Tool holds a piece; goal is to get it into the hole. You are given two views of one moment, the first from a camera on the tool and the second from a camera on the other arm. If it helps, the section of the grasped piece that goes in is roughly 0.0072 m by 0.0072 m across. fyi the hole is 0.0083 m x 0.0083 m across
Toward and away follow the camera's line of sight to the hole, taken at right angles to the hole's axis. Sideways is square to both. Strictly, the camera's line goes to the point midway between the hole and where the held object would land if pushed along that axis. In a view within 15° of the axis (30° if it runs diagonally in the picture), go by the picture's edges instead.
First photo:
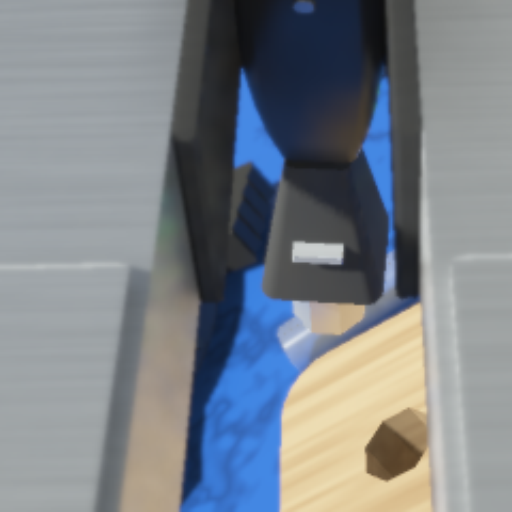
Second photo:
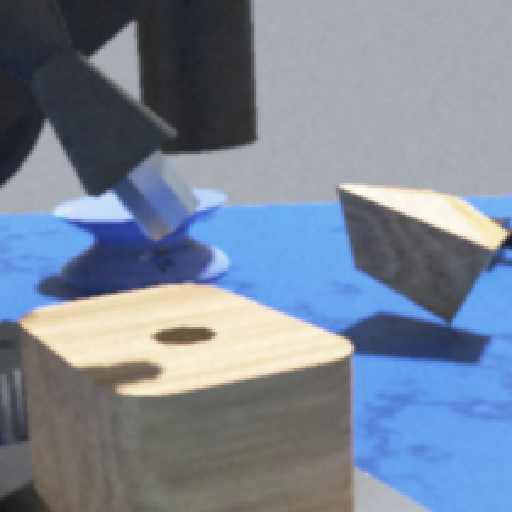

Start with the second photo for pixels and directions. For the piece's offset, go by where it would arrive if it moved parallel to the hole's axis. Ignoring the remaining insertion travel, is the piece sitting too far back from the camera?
No.

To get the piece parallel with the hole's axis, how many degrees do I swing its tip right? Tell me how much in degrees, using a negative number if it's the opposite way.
-34

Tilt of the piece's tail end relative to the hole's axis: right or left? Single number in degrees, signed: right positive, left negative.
-34
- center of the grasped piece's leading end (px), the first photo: (330, 305)
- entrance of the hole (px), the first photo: (398, 443)
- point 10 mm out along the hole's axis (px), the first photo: (344, 387)
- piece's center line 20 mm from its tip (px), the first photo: (322, 177)
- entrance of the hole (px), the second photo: (183, 335)
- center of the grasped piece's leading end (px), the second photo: (175, 221)
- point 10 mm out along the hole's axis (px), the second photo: (179, 260)
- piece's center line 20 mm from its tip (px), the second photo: (71, 92)
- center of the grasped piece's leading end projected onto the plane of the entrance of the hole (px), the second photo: (182, 348)
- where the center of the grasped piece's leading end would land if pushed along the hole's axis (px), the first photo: (415, 398)

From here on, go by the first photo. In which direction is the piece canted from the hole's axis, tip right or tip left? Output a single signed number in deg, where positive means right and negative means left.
-21
